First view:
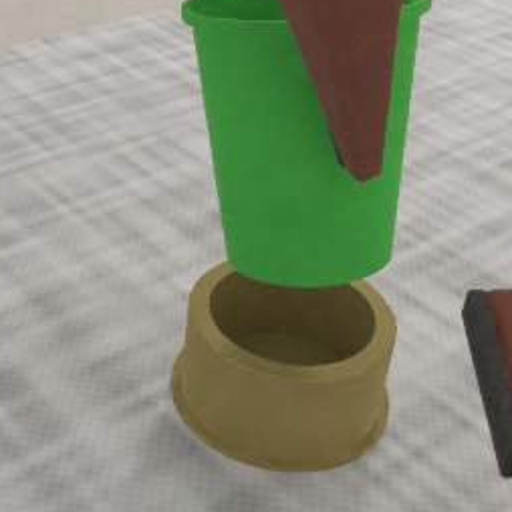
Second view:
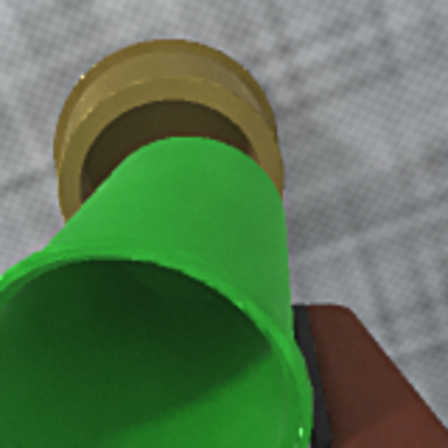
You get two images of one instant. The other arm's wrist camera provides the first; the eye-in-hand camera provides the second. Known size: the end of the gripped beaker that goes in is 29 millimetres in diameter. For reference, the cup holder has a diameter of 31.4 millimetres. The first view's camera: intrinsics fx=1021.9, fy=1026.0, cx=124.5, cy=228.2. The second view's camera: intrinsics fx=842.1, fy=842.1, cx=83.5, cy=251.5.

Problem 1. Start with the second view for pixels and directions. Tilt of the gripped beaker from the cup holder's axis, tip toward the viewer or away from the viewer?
toward

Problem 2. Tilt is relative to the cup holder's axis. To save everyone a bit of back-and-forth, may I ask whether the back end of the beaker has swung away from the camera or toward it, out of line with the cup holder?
Away

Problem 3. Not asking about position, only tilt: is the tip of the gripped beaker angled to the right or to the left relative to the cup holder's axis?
right

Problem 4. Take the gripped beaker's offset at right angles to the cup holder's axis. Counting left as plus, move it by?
2.5 mm

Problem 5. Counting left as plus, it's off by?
-2.5 mm
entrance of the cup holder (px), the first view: (291, 310)
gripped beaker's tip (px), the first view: (308, 252)
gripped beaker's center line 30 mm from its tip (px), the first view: (305, 87)
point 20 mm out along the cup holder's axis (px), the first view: (306, 221)
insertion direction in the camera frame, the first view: [-0.04, 0.83, 0.55]
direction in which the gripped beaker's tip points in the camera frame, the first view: [0.08, 0.93, 0.37]
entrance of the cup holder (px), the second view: (169, 188)
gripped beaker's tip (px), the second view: (191, 223)
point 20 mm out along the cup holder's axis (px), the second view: (176, 236)
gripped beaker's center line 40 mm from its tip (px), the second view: (136, 377)
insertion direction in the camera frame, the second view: [0.04, -0.43, 0.90]
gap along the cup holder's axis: 15.2 mm
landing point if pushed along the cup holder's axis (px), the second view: (184, 189)
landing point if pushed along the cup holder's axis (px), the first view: (296, 319)

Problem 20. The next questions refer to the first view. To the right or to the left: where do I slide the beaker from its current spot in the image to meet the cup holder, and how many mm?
To the left, 1.2 mm

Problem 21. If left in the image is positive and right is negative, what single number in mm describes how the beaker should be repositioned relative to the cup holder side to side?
+1.2 mm
